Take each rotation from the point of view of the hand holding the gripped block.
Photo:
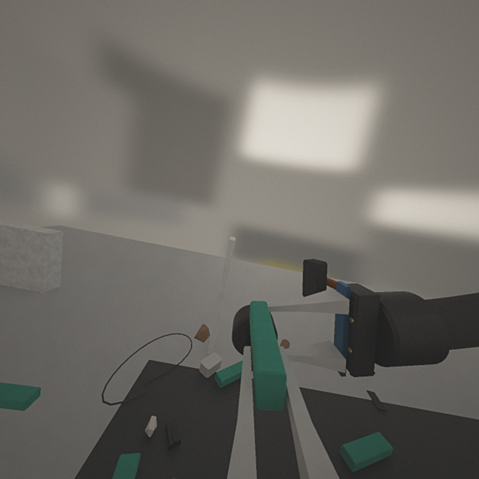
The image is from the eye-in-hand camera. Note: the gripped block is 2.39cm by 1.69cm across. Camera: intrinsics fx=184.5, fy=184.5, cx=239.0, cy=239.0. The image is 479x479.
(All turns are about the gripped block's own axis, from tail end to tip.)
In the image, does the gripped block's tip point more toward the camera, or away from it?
Away
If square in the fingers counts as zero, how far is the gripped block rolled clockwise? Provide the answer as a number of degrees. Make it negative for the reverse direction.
2
